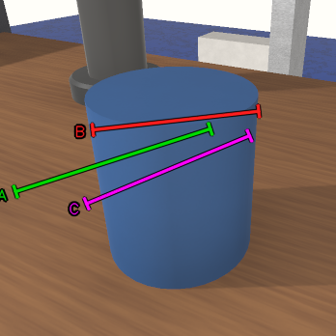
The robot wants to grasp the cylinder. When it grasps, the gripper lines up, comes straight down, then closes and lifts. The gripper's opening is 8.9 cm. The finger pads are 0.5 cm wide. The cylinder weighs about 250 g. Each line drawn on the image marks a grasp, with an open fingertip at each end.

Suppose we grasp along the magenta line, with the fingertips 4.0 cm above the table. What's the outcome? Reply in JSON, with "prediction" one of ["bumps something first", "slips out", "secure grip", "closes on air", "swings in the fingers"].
{"prediction": "secure grip"}
